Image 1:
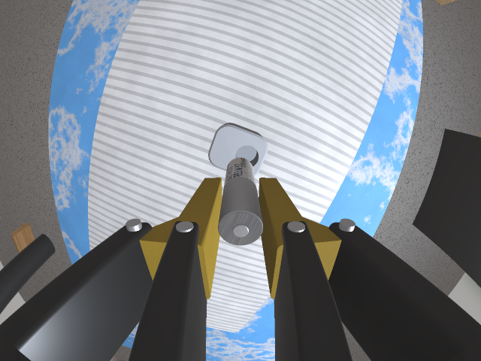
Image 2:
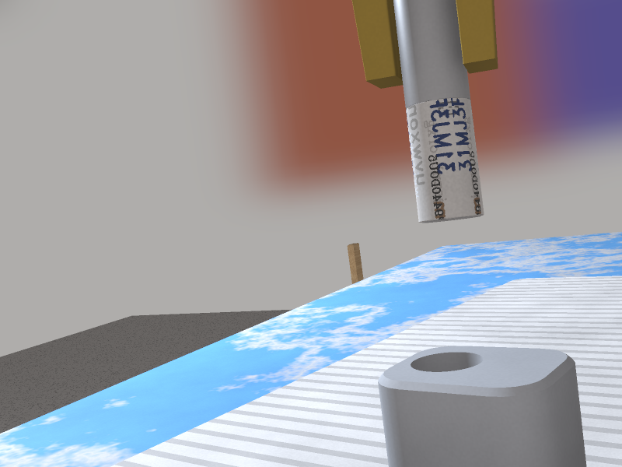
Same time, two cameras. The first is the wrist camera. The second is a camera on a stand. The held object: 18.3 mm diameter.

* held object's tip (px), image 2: (451, 219)
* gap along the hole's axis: 40.6 mm
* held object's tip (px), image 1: (239, 170)
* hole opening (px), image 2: (446, 361)
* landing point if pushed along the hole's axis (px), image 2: (468, 360)
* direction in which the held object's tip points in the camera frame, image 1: [-0.01, -0.41, 0.91]
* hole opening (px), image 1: (247, 156)
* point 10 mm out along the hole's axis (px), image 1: (247, 159)
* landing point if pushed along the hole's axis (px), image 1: (240, 157)
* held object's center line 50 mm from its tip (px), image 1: (240, 209)
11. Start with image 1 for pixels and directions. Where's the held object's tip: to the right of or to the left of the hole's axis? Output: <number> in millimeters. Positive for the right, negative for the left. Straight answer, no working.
-6.1
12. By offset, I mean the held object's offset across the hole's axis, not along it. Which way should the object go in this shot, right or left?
It should go right.
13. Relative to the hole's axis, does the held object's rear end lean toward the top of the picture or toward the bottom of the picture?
down
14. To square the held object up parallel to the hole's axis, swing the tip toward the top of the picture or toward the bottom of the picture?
down
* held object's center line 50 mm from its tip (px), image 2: (431, 45)
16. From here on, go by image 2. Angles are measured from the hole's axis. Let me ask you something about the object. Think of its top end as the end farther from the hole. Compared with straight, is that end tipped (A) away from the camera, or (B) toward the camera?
A
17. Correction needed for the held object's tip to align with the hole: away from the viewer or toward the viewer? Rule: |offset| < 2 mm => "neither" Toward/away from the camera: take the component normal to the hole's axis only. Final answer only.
neither
